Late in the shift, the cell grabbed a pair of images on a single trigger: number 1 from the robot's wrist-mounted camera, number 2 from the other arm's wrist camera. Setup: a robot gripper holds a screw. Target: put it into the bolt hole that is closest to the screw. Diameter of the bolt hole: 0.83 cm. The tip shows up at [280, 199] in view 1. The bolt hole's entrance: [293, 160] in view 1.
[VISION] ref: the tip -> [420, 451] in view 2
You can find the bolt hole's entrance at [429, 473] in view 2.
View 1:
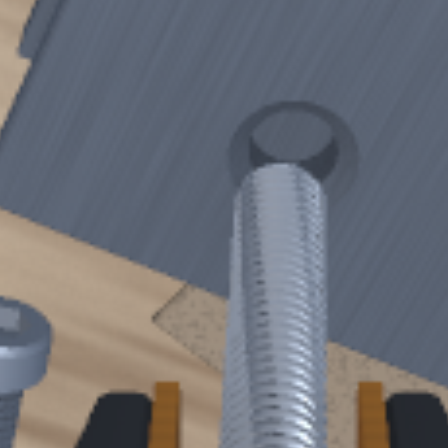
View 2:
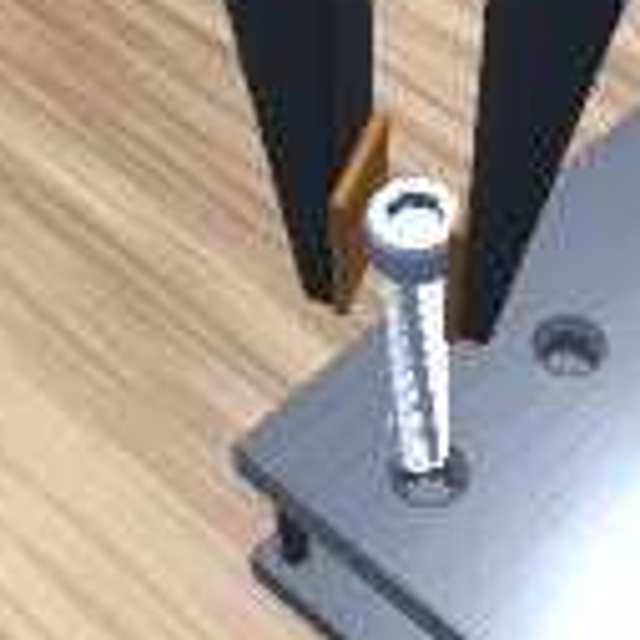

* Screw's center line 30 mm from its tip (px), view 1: [274, 396]
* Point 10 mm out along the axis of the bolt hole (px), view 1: [294, 213]
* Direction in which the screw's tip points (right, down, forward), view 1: [0.02, -0.52, 0.85]
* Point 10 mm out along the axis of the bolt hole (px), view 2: [430, 435]
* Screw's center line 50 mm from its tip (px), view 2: [415, 226]
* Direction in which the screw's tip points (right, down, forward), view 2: [-0.03, 0.47, 0.88]
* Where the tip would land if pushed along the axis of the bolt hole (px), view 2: [419, 474]
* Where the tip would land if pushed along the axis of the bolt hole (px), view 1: [280, 166]
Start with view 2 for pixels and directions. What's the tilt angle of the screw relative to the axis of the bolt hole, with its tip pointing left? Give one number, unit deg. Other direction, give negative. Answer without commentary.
-1
